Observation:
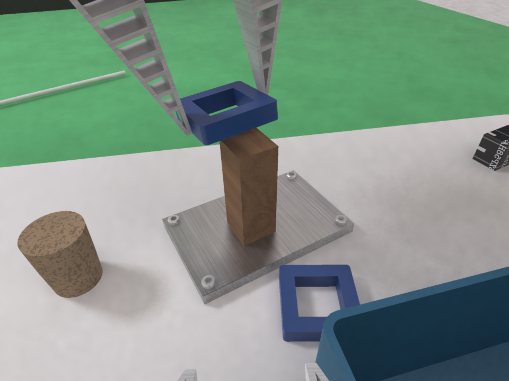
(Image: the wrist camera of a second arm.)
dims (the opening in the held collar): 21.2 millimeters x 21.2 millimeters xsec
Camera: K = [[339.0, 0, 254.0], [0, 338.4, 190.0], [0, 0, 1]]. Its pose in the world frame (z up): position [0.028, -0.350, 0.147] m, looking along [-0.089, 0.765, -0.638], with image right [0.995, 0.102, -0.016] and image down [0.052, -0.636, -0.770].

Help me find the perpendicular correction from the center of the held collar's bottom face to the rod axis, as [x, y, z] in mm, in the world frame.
[10.2, -2.5, 0.0]
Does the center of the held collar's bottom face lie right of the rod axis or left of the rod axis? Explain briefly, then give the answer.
Leading end at (225, 118), rod at (248, 142)
Gap along the axis ≈ 10.4 mm
Pushed straight on, it lands at (227, 138)
Its miss has a component of 20.6 px left
Scale that way ≈ 2.14 px/mm
Offset = 20.6 / 2.14 = 9.6 mm
So: left
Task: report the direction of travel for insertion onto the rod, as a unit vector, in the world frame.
[0.00, 0.00, -1.00]
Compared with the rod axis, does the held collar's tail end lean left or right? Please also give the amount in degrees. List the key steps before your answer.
Leading end at (225, 118)
10 mm back along its center line: (222, 97)
If it were straight, that would be at (224, 98)
The difference has a component of 2.2 px left
At about 2.31 px/mm, that's 2.2 / 2.31 = 1.0 mm
Its tail end leans asin(1.0 / 10) = 6° that way, so its leading end points right
So: left, 6°
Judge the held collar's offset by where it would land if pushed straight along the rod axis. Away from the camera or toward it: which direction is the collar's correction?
Toward the camera.
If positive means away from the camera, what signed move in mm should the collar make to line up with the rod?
-4.2 mm
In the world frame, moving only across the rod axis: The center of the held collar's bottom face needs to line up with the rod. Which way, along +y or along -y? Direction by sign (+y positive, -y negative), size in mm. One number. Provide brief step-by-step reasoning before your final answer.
Move right ≈ 9.7 mm, along [0.99, 0.17, 0.00]
Move farther from the camera ≈ -4.2 mm, along [-0.17, 0.99, 0.00]
y: 9.7 × 0.17 + -4.2 × 0.99 = -2.5 mm
So: -2.5
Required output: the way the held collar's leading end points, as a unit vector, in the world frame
[0.10, -0.04, -0.99]
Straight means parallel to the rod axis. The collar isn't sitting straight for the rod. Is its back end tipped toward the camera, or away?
Away
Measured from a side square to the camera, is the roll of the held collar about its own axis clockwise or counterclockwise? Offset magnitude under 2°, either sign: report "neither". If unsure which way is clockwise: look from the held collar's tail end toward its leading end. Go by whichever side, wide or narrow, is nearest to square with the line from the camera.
counterclockwise
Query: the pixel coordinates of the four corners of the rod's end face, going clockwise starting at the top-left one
(219, 138), (256, 127), (278, 146), (239, 159)
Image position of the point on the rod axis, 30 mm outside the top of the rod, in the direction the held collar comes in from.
(246, 79)
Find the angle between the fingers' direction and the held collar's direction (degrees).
10°
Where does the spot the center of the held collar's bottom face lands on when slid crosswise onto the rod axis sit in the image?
(247, 122)
